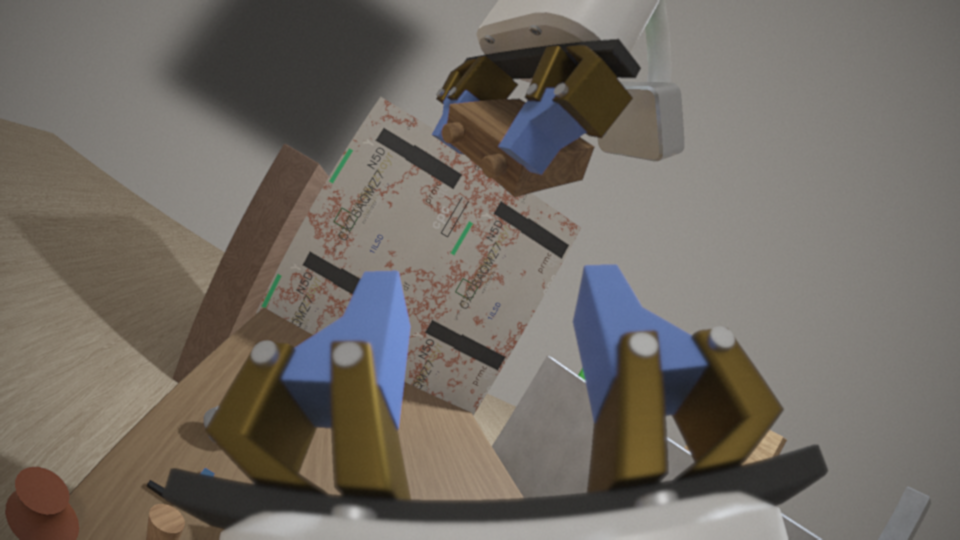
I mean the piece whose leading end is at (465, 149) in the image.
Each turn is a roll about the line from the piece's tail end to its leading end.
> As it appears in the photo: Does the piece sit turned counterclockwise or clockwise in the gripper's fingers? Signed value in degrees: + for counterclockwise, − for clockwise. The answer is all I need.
-23
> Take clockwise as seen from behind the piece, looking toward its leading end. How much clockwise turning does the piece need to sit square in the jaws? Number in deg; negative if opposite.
23
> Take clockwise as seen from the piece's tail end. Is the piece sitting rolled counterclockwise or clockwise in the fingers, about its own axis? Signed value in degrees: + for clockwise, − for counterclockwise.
-23
